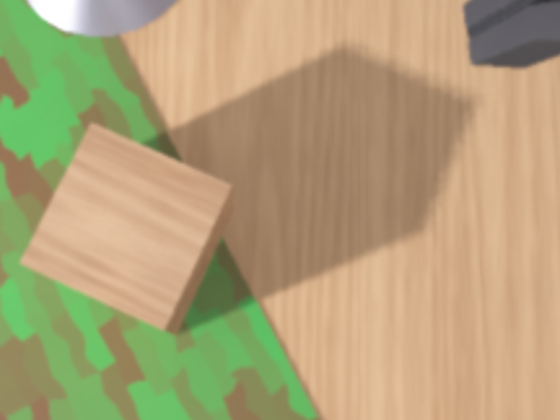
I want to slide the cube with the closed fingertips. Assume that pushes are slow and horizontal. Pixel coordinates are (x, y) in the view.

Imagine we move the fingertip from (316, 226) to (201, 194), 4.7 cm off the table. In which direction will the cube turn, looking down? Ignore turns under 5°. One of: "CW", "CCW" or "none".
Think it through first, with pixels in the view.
In the view, it goes mostly left.
The center of mass is at (135, 235). Projected to the push's height, it's at (130, 228).
The push's line passes above the center of mass.
Pushing left, above the center of mass, turns it counterclockwise.
Answer: CCW
